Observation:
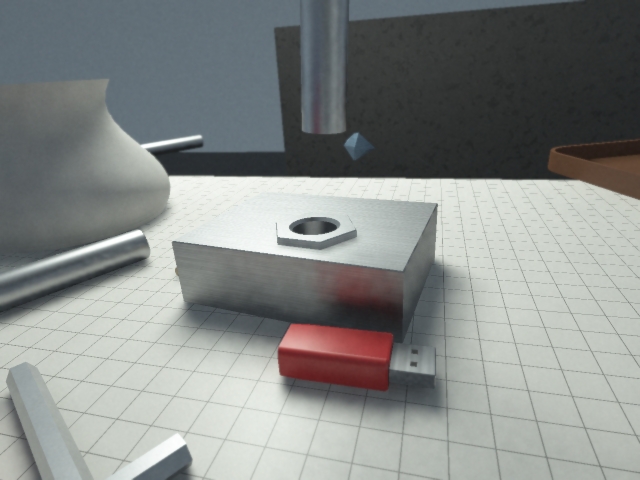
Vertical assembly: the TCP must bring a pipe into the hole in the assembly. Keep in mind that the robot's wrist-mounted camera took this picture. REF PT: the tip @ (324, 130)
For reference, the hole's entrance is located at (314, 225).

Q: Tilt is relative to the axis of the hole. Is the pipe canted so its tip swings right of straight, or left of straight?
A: Left
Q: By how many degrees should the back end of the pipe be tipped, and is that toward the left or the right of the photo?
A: 3°, toward the left.
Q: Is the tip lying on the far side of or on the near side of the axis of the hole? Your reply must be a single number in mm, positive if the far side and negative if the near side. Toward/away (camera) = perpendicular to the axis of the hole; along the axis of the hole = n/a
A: 1.1
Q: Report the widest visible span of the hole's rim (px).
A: 45
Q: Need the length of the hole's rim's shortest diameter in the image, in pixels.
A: 16
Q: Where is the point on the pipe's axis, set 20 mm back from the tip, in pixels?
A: (324, 65)
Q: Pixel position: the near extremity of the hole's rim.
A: (314, 233)
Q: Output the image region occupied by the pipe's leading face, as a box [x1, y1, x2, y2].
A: [302, 126, 345, 133]
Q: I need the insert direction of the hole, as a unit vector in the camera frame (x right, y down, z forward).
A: [0.05, 0.92, 0.38]
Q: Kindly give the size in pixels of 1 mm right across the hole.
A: 2.7
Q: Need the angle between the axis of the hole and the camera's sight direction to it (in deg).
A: 70
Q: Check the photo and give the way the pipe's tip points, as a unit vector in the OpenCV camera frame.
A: [0.00, 0.91, 0.41]
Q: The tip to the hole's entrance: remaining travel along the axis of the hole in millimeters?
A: 33.4 mm
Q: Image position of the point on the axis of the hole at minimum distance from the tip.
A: (308, 131)
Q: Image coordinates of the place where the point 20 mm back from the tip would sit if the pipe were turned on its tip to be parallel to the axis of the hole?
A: (320, 65)
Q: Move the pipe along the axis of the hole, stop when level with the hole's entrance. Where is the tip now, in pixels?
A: (328, 223)
